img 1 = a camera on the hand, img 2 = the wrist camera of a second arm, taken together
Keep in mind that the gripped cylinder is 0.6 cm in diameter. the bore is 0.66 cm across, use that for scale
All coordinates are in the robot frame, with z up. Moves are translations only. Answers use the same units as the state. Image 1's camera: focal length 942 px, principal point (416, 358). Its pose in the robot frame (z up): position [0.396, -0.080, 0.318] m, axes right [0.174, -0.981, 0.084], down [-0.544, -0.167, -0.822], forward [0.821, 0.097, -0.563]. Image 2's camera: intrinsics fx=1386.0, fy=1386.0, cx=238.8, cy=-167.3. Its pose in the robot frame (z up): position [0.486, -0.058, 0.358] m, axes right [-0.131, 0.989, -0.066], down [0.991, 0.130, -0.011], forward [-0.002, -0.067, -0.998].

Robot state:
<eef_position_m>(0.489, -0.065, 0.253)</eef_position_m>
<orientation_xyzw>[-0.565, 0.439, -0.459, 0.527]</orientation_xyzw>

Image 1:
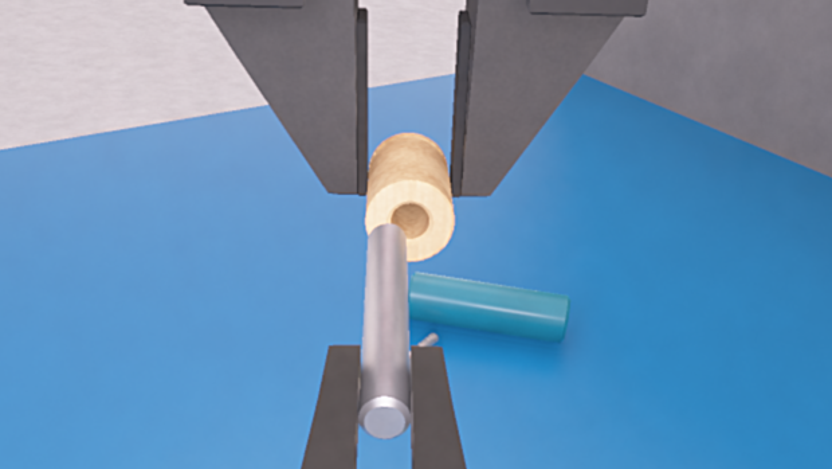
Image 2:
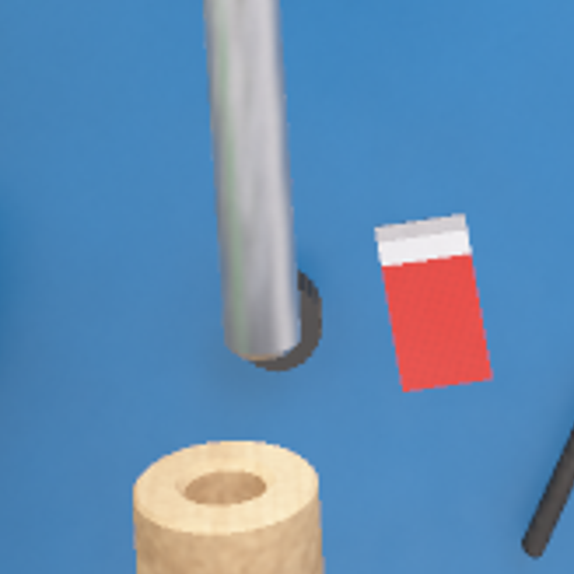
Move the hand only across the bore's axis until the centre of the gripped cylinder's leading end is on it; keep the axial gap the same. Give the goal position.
(0.490, -0.069, 0.251)

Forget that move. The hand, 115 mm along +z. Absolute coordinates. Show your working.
Now at (0.489, -0.065, 0.253)
Move by (0.000, 0.000, 0.115)
x: 0.489 + 0.000 = 0.489
y: -0.065 + 0.000 = -0.065
z: 0.253 + 0.115 = 0.368
Answer: (0.489, -0.065, 0.368)
